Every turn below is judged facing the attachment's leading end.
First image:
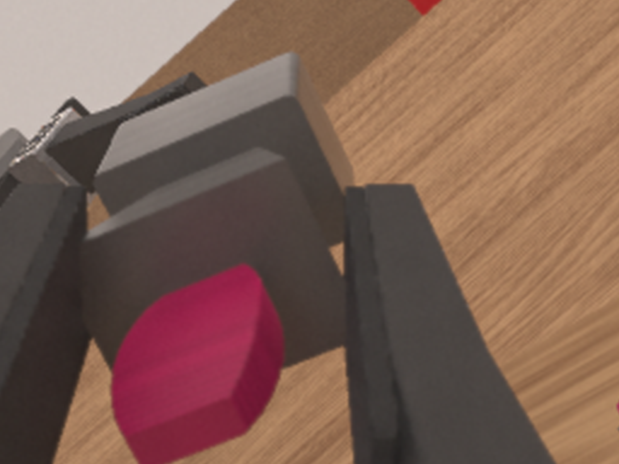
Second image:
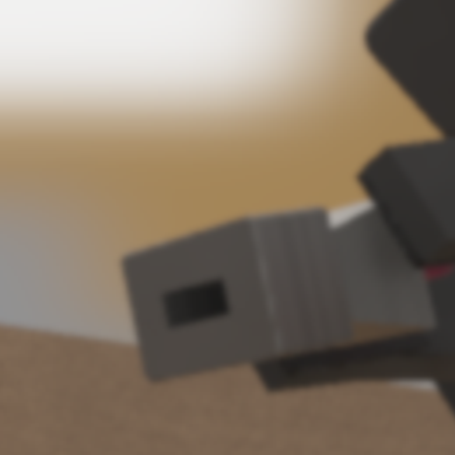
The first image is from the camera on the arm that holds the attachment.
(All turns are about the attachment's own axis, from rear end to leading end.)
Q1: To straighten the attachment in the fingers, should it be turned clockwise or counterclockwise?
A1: Counterclockwise
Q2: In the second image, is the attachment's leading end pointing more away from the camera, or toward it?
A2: Toward
